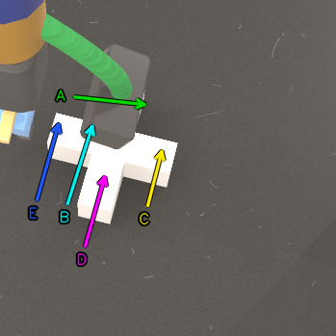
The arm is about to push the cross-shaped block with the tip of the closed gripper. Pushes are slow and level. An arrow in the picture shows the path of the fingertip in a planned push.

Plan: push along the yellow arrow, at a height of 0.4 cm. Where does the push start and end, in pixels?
From [147, 205] to [161, 151]

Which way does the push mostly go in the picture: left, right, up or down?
up

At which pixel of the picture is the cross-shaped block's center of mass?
[111, 150]

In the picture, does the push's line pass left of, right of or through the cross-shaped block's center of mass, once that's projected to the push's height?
Right of it

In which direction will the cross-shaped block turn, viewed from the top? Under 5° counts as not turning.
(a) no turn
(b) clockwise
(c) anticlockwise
c
